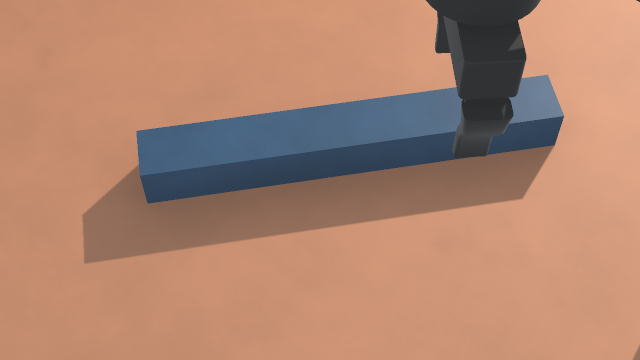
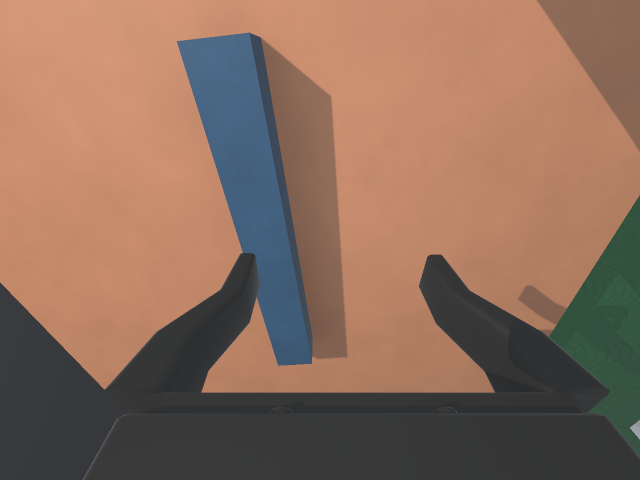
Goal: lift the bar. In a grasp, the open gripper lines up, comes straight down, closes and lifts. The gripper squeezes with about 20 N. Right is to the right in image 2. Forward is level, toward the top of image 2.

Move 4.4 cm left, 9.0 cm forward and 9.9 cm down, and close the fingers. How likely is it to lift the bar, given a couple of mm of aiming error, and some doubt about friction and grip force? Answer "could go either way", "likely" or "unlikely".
could go either way

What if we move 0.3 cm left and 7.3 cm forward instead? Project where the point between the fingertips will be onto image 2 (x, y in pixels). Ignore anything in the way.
(340, 57)

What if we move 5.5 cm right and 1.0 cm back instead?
(466, 288)
